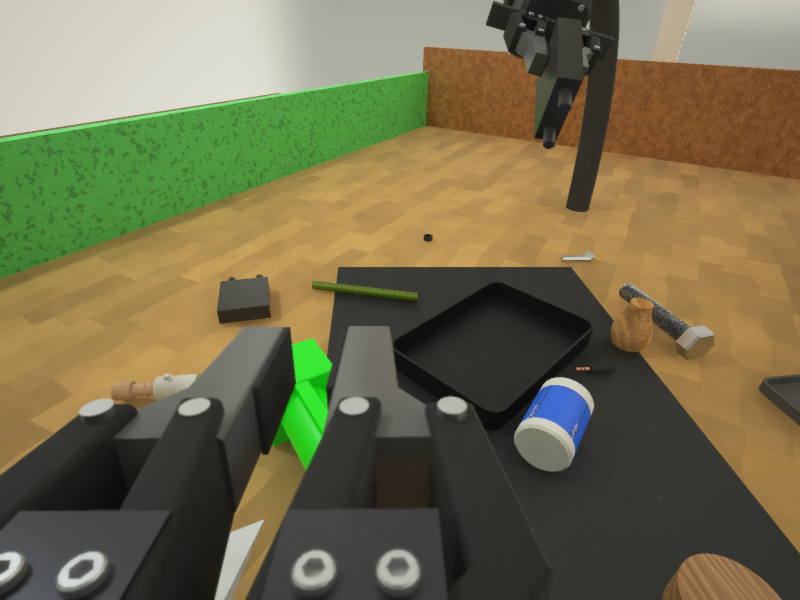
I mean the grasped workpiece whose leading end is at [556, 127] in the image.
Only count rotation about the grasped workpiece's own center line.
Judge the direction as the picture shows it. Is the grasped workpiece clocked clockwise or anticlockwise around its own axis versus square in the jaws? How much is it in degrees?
Anticlockwise, 9°
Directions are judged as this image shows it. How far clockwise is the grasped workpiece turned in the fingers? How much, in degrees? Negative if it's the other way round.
-9
